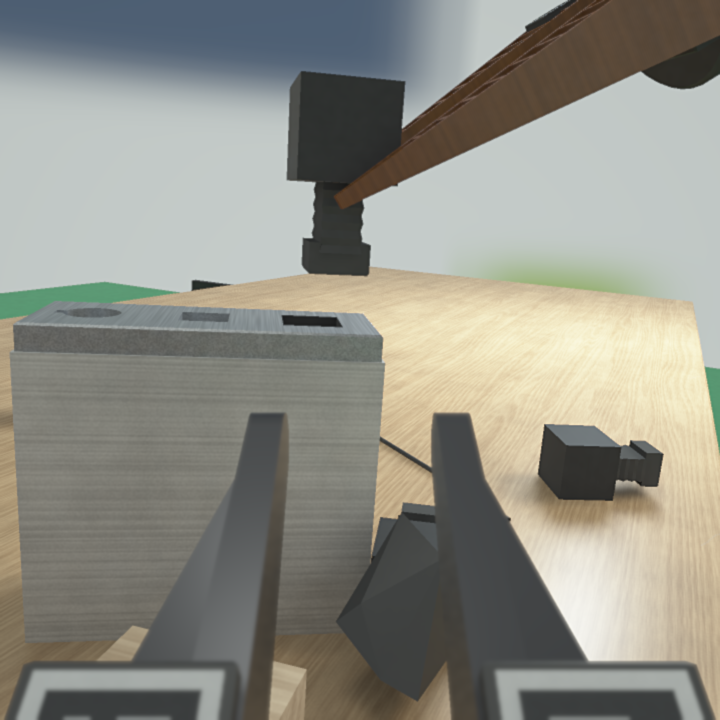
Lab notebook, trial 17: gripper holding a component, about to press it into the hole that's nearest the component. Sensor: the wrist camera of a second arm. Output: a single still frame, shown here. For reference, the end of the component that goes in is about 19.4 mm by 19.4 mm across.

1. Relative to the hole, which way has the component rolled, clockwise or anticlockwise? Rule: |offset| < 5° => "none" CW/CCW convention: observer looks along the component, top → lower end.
none

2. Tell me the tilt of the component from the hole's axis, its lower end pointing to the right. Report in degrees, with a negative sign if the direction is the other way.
0.1

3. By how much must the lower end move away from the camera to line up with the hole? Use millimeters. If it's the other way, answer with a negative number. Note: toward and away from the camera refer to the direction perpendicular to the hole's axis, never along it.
4.5

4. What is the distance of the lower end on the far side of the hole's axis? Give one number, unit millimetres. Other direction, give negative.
-4.5

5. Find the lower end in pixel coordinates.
[334, 271]

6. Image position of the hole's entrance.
[311, 320]

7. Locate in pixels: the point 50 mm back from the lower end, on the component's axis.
[342, 111]

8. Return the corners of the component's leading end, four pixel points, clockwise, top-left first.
[302, 267], [356, 269], [367, 276], [309, 274]

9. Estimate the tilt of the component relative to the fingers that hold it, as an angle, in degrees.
56.1°

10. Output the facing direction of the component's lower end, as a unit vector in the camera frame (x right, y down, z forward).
[-0.06, 0.97, 0.23]

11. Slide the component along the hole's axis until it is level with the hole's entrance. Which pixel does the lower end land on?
[331, 324]
